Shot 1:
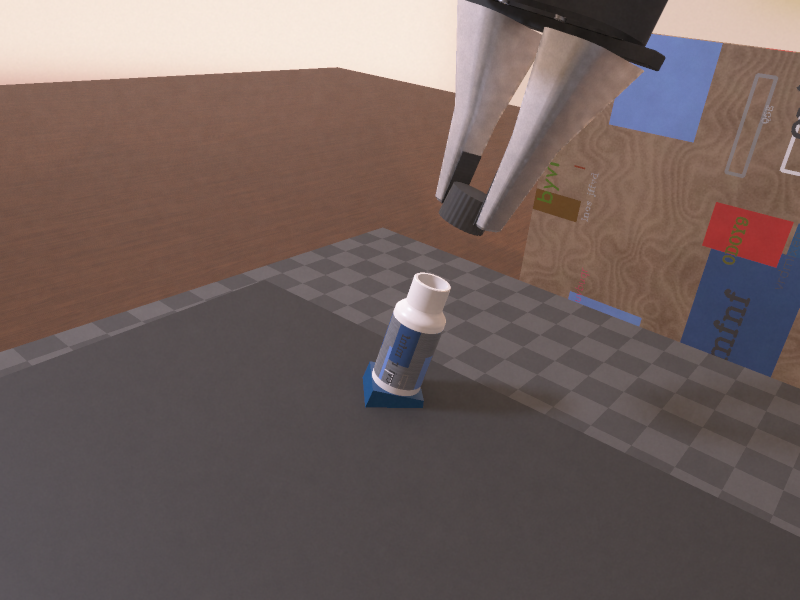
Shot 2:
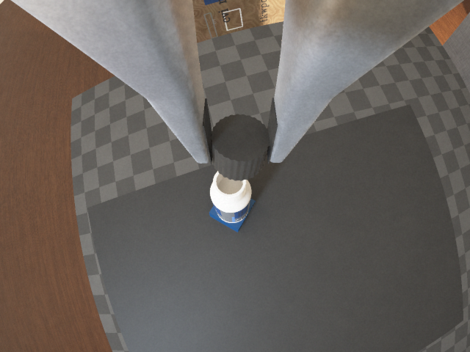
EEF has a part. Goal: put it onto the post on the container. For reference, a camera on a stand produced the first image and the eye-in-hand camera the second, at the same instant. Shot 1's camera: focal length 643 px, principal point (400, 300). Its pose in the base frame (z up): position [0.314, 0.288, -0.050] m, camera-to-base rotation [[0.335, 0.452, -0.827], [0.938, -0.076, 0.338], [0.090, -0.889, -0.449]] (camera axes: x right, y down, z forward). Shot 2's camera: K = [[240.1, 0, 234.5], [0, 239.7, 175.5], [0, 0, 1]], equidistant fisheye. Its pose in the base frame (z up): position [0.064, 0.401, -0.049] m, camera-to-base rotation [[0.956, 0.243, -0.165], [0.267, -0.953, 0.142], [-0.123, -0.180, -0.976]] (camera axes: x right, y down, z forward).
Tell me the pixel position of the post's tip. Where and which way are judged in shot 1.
(432, 281)

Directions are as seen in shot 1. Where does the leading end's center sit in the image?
(460, 223)

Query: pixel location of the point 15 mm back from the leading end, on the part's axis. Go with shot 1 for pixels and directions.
(475, 196)

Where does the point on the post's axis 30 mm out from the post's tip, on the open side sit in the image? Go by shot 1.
(452, 229)

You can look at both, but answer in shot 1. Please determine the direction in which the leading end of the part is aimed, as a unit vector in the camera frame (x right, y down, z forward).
[-0.43, 0.82, 0.38]

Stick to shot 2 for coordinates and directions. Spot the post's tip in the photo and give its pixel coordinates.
(229, 181)

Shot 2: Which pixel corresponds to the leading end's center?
(238, 157)

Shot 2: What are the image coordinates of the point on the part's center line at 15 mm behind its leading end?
(240, 137)

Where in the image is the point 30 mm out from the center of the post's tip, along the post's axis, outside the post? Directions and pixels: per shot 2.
(227, 160)

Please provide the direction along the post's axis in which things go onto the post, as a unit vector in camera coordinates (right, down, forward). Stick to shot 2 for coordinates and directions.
[0.01, 0.36, 0.93]

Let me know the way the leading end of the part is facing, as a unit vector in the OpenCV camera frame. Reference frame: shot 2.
[-0.06, 0.47, 0.88]

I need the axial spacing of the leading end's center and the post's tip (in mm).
35.8 mm

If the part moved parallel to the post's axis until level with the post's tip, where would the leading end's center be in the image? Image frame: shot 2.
(238, 183)

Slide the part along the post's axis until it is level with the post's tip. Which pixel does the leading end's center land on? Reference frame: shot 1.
(436, 286)

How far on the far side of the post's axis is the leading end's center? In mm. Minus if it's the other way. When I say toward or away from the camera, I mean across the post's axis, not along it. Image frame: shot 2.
-1.6

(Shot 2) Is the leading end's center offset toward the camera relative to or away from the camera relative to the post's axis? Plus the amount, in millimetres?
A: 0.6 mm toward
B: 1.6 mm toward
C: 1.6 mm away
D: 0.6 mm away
B

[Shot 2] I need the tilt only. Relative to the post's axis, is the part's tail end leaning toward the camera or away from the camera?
away

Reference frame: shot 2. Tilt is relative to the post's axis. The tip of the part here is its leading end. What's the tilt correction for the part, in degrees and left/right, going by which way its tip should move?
4.3° right

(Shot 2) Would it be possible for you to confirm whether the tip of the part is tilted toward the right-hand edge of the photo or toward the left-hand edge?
It is tilted toward the left-hand edge.

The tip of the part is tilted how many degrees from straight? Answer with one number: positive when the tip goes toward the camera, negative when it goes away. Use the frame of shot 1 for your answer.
+2.2°

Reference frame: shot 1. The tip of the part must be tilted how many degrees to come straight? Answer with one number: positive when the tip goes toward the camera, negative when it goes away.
-2.2°

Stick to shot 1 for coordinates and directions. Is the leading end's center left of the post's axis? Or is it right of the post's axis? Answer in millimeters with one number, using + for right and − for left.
2.8

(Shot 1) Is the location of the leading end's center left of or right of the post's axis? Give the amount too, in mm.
right, 2.8 mm
